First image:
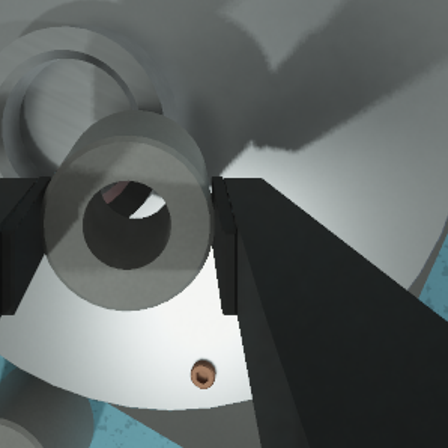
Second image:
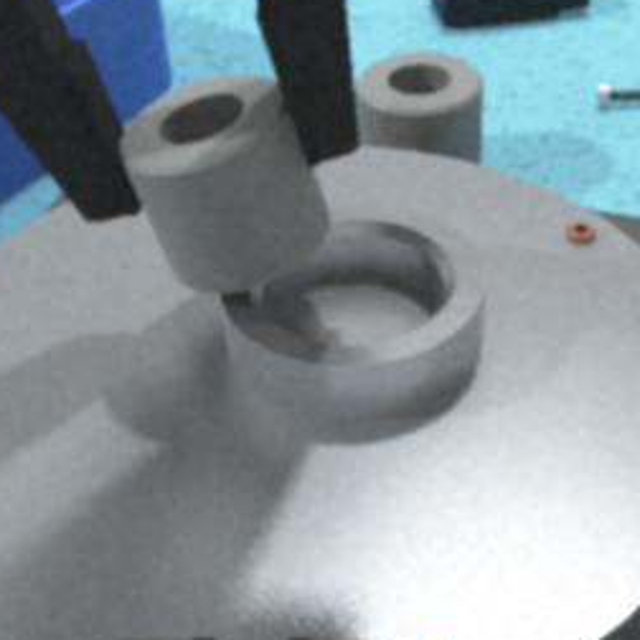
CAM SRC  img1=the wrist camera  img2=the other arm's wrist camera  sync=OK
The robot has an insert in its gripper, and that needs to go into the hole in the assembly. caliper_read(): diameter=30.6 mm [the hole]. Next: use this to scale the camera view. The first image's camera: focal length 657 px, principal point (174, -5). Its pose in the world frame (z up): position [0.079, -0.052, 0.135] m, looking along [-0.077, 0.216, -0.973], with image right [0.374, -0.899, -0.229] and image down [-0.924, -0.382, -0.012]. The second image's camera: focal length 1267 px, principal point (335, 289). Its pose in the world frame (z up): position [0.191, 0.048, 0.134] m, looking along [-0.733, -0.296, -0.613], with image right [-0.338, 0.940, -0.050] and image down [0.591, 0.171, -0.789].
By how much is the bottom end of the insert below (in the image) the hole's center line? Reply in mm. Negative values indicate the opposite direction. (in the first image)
+8
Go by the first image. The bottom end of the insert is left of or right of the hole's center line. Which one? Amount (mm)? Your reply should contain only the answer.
17 mm right
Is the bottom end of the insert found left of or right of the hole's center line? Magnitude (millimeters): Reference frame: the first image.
17 mm right
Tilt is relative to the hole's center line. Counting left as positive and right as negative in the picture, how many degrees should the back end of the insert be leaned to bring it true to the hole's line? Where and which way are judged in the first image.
13°
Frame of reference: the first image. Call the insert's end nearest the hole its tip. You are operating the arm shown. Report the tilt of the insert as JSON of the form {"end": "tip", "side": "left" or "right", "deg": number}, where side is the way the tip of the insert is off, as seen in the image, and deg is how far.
{"end": "tip", "side": "left", "deg": 13}
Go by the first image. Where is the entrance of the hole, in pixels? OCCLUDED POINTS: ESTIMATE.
(63, 132)
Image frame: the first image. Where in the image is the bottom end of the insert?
(135, 182)
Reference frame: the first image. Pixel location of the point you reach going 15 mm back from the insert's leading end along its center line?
(130, 206)
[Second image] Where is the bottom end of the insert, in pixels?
(250, 239)
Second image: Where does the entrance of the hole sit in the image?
(352, 278)
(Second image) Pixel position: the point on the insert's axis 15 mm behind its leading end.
(221, 167)
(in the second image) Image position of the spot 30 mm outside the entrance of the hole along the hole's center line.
(344, 122)
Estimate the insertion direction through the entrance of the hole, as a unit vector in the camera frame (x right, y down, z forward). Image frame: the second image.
[0.05, 0.79, 0.61]
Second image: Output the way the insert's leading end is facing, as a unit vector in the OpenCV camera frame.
[0.28, 0.76, 0.59]
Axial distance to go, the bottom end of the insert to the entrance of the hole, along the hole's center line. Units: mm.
3 mm
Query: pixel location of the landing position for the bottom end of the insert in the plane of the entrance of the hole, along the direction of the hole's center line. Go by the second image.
(252, 255)
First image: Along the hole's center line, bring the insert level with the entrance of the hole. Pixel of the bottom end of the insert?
(140, 177)
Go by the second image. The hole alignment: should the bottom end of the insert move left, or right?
right
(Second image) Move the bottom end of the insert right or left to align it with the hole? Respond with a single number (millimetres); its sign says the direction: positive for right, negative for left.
+17
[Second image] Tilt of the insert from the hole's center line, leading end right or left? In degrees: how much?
13 degrees right
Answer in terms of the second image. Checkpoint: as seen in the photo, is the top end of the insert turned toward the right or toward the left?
left
